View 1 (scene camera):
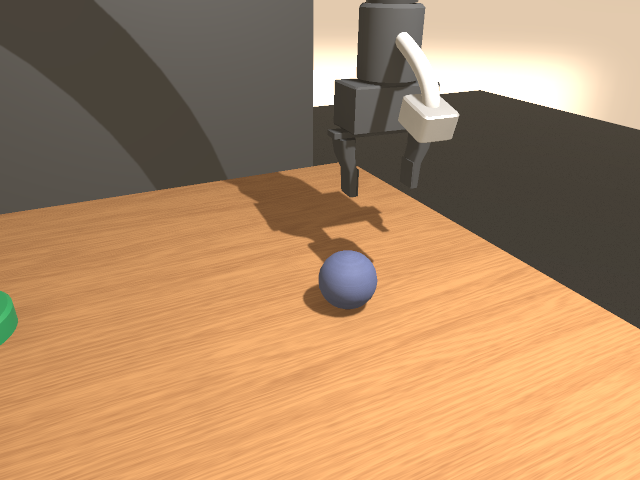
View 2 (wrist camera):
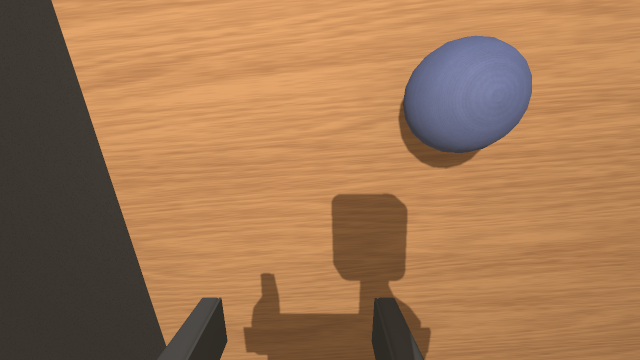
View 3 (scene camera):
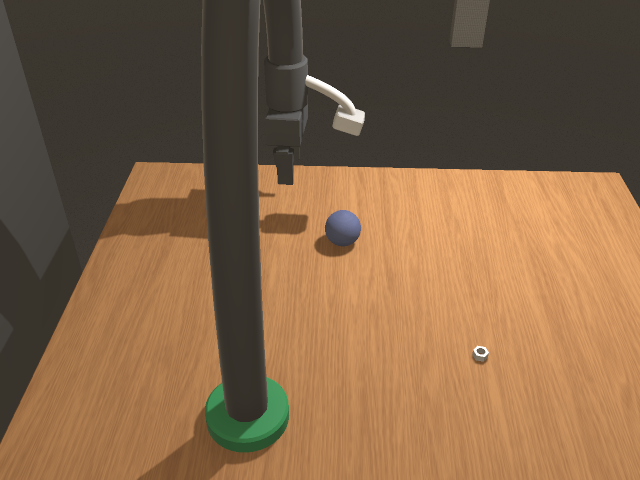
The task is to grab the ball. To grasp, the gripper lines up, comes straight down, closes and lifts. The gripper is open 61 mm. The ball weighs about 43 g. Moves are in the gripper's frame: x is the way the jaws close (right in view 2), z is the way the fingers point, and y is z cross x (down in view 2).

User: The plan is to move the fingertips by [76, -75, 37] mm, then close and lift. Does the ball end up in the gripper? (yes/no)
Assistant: yes
